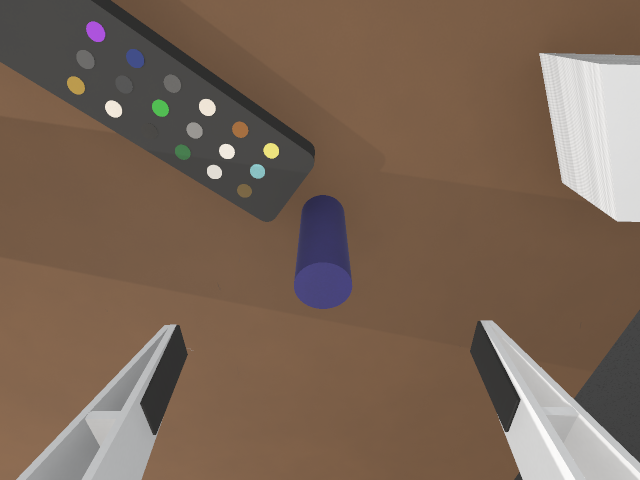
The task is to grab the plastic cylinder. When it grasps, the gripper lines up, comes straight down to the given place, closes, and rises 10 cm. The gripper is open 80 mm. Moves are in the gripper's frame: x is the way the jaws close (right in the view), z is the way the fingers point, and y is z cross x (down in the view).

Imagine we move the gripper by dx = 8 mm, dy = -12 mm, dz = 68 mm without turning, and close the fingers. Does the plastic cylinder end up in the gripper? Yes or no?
No

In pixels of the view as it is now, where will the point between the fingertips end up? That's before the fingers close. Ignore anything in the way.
[345, 196]

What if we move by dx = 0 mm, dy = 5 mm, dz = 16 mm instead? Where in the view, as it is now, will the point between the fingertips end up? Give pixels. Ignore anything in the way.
[327, 313]

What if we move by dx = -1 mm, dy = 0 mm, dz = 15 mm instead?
[323, 302]

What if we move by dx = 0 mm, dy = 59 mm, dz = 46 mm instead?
[328, 357]

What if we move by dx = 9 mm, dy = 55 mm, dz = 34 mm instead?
[349, 373]

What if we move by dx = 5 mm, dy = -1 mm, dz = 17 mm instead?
[343, 295]

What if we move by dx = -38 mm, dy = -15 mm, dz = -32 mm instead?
[125, 408]

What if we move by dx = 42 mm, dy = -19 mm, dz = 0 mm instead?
[493, 281]

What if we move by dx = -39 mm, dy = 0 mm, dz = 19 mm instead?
[205, 297]
